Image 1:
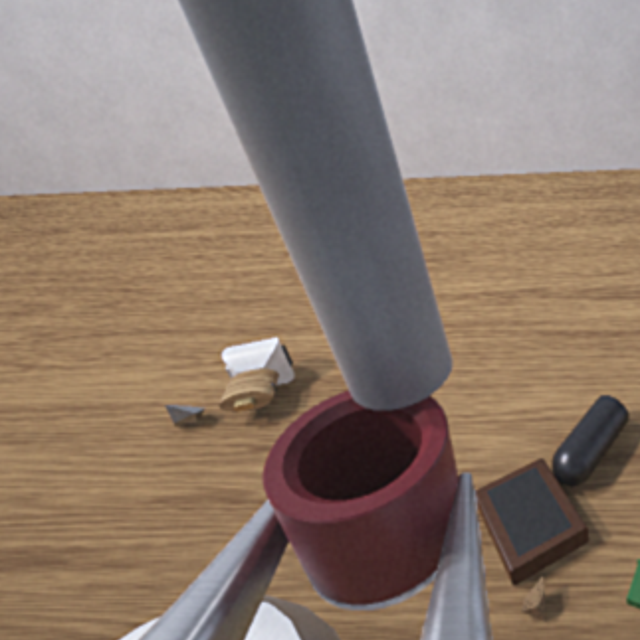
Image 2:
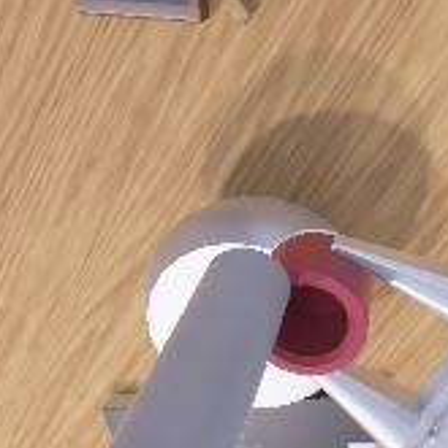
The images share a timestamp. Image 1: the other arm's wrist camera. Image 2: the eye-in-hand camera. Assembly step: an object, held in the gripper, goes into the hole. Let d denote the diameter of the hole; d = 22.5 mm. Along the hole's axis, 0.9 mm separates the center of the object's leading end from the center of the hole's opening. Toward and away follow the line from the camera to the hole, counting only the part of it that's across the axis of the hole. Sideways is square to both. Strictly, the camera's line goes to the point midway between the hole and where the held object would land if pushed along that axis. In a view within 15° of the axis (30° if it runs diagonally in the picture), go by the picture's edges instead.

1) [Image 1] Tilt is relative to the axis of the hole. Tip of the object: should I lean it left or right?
Left.
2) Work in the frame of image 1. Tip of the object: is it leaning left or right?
Right.
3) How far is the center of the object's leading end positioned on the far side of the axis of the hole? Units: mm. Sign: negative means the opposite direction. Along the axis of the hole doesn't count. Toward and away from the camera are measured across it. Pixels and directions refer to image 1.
15
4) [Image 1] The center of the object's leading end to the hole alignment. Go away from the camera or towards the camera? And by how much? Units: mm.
Towards, 15 mm
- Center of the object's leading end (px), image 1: (402, 372)
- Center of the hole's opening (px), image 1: (359, 442)
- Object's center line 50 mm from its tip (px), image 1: (325, 154)
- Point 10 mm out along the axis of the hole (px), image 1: (346, 404)
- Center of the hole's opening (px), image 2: (306, 325)
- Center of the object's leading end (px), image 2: (247, 284)
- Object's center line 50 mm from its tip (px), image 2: (193, 411)
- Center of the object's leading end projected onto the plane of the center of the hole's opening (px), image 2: (248, 283)
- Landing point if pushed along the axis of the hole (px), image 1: (403, 375)
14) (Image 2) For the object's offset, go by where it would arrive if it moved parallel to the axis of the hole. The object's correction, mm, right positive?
18 mm
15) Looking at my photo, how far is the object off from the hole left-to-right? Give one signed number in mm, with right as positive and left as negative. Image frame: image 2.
-18 mm
